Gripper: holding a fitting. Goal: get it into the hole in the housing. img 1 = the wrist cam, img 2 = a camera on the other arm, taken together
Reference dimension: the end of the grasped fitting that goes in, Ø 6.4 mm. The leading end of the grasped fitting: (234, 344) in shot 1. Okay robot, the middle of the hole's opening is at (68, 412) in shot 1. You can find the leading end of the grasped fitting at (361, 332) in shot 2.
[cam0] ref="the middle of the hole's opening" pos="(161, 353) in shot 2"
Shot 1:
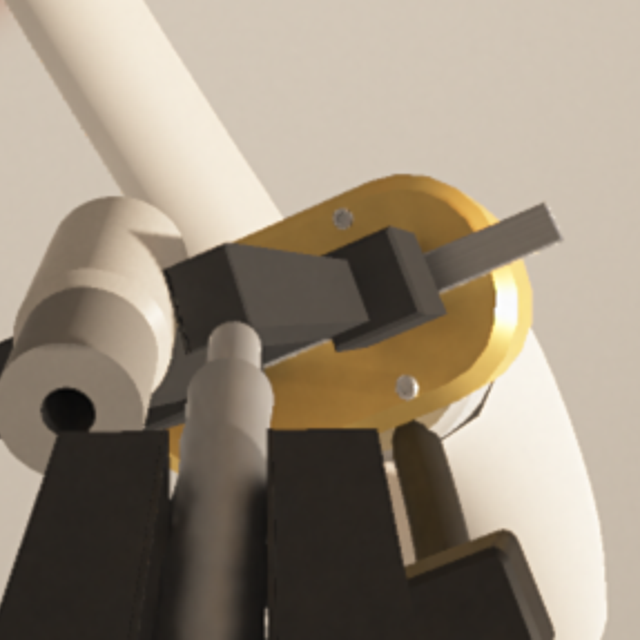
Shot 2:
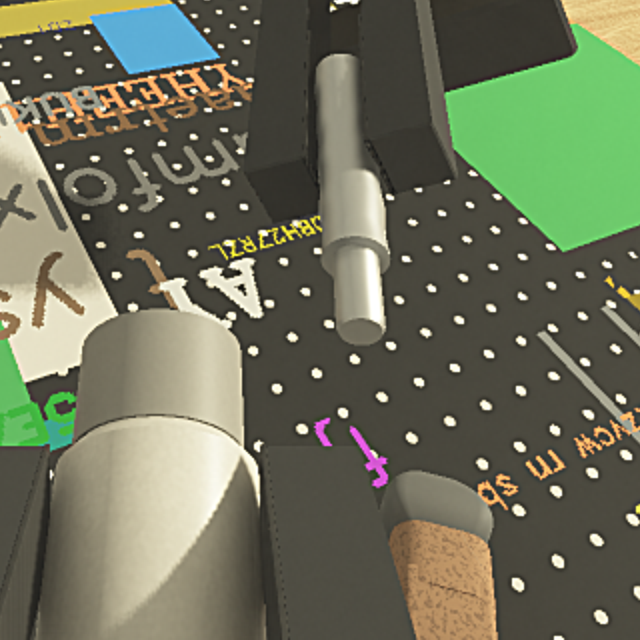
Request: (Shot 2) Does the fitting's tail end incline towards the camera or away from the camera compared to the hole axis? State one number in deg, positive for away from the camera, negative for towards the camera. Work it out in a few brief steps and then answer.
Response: Tip at (361, 332)
50 mm back along its center line: (341, 74)
If it were straight, that would be at (321, 57)
The difference has a component of 16.0 px away from the camera
At about 4.12 px/mm, that's 16.0 / 4.12 = 3.9 mm
Its tail end leans asin(3.9 / 50) = 4° that way, so its tip points towards the camera
So: 4

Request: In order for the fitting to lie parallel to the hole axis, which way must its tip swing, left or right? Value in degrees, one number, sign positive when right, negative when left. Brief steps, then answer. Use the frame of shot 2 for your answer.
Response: Tip at (361, 332)
50 mm back along its center line: (341, 74)
If it were straight, that would be at (321, 57)
The difference has a component of 19.8 px right
At about 5.79 px/mm, that's 19.8 / 5.79 = 3.4 mm
Its tail end leans asin(3.4 / 50) = 4° that way, so its tip points left
So: 4

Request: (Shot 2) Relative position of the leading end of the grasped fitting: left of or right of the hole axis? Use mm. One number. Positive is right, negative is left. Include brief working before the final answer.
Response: Tip at (361, 332), hole at (161, 353)
Gap along the axis ≈ 4.1 mm
Pushed straight in, it lands at (365, 362)
Its miss has a component of 203.2 px right
Scale that way ≈ 7.99 px/mm
Offset = 203.2 / 7.99 = 25.4 mm
So: 25.4

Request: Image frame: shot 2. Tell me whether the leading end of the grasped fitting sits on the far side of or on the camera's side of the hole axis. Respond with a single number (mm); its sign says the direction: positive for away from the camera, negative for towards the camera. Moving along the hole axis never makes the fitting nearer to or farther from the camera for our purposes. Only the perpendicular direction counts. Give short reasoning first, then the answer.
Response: Shot 2: tip at (361, 332), hole at (161, 353)
Shot 1: tip at (234, 344), hole at (68, 412)
Let g be the gap along the axis, d the offset away from shot 2's camera, and s the offset to the right in shot 2
s ≈ 25.4 mm
In shot 2 it looks 3.1 mm out along the axis: 0.87 g - 0.48 d + 0.05 s = 3.1
In shot 1 it looks 16.6 mm across the axis (right is positive): -0.66 d + 0.75 s = 16.6
Solving: g = 4.2 mm, d = 3.7 mm
So: 3.7
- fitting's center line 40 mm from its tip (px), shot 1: (212, 603)
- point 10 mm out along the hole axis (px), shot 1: (48, 471)
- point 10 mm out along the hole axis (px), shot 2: (164, 281)
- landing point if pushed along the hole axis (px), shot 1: (237, 323)

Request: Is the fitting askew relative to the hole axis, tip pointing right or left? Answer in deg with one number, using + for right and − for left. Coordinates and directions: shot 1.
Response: -1

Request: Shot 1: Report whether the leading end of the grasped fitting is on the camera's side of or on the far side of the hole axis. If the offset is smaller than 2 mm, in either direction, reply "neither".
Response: camera's side

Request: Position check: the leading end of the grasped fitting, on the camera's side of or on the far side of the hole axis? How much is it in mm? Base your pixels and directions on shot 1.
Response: camera's side, 18.0 mm
